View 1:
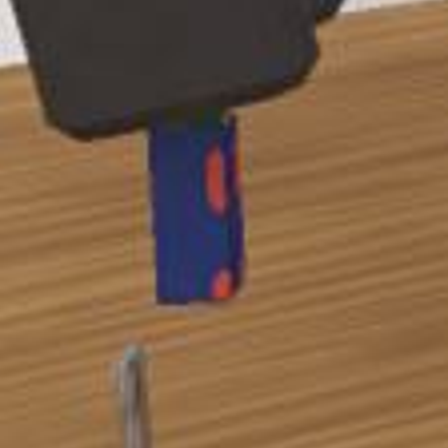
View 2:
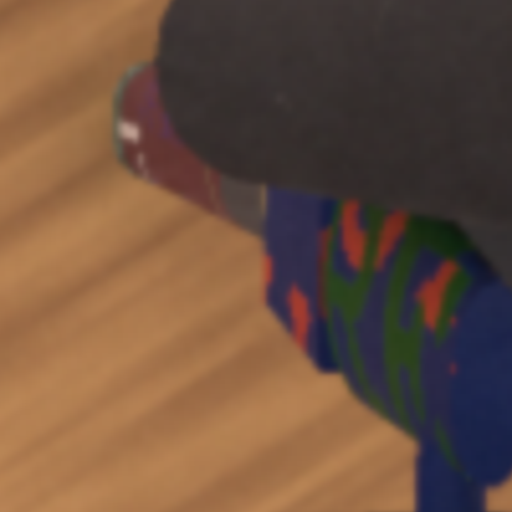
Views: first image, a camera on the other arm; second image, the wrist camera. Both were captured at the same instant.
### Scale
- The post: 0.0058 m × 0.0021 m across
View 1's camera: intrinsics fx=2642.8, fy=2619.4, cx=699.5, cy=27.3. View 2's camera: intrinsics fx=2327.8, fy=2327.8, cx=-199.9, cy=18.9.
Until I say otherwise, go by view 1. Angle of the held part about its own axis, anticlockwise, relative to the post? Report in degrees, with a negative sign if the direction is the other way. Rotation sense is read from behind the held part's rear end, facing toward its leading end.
-1
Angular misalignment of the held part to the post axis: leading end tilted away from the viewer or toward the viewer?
Toward
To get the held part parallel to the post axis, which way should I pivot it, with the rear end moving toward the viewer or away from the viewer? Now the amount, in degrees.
Toward, 6 degrees
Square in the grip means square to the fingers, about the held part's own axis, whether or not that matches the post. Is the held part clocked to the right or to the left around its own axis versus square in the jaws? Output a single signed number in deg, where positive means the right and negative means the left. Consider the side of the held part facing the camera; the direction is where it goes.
0
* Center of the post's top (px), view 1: (129, 352)
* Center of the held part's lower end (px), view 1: (202, 293)
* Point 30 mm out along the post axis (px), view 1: (102, 25)
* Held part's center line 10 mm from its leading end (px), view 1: (196, 183)
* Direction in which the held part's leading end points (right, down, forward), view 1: [0.04, 1.00, 0.09]
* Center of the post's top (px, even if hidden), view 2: (413, 202)
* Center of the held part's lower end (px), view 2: (319, 220)
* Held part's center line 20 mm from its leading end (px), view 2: (401, 298)
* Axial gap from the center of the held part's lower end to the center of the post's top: 5 mm
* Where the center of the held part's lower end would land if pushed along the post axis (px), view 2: (302, 213)
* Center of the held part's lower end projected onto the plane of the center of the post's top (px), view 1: (206, 346)
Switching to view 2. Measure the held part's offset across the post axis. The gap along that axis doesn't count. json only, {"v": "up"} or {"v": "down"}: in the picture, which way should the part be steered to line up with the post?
{"v": "up"}
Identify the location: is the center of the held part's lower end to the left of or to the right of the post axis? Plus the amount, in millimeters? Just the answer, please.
Left, 7 mm
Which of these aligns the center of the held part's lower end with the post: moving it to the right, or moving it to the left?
Right
